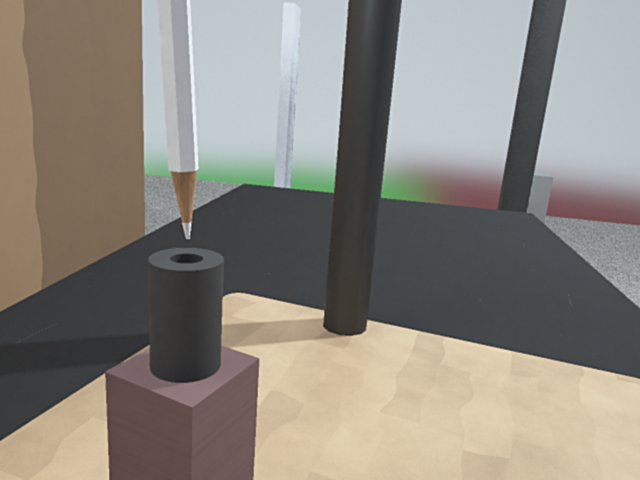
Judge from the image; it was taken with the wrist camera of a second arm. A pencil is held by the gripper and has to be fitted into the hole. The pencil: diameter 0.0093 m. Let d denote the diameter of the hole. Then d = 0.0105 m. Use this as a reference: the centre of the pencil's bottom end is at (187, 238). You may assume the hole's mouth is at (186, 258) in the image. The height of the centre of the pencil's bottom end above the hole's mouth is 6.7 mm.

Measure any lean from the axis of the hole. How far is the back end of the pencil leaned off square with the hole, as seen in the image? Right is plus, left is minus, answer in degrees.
-3.5°
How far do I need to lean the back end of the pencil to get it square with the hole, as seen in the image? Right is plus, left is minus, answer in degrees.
3.5°
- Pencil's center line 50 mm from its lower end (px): (178, 74)
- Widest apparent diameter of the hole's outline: 33 px
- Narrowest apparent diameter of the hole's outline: 10 px
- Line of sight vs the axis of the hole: 71.8°
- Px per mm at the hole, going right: 3.2
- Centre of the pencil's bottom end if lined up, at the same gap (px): (186, 238)
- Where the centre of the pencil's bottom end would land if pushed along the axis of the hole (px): (187, 258)
